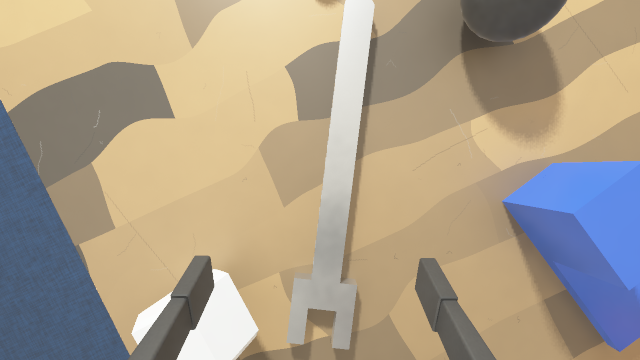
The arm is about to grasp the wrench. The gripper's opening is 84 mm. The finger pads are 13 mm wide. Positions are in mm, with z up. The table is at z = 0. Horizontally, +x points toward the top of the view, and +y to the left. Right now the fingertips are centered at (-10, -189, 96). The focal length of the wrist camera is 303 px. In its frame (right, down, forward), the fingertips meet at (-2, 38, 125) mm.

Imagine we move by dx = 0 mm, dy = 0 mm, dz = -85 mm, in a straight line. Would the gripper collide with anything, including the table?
No

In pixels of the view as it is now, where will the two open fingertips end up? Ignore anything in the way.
(255, 229) and (376, 231)

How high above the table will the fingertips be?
11 mm

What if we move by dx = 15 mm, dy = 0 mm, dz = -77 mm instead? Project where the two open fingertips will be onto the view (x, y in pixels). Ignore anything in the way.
(252, 209) and (378, 211)
